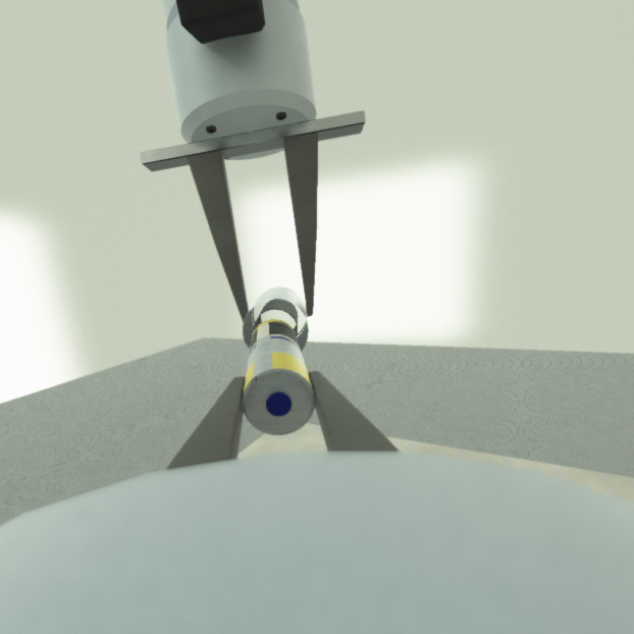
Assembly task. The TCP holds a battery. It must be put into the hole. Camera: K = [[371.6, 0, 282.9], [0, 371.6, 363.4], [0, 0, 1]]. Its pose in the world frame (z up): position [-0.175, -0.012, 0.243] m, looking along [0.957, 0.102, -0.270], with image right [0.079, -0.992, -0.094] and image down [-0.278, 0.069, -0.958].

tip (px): (274, 341)
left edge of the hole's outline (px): (253, 331)
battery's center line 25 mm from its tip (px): (275, 357)
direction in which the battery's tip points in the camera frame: [-0.04, -0.31, 0.95]
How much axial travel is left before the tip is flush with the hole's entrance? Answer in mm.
Hard to tell when looking along the axis: probably 0 to 16 mm. A look from the side would help.
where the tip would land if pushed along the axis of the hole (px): (275, 335)
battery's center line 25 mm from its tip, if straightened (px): (269, 357)
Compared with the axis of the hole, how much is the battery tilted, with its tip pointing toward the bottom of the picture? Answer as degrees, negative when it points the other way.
0.4
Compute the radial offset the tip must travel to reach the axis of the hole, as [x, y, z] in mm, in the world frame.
[-0.1, -0.1, 1.8]
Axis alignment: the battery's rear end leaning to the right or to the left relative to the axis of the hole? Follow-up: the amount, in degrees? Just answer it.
4.9 degrees right
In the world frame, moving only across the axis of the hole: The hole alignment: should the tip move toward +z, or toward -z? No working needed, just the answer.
+z
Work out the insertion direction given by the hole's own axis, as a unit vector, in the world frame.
[1.00, 0.03, 0.04]
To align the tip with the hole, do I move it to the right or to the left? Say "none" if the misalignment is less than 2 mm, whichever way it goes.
none
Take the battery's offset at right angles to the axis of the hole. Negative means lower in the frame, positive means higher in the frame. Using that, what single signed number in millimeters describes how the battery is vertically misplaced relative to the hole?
-1.8 mm
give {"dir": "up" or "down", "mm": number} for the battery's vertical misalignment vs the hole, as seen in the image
{"dir": "down", "mm": 1.8}
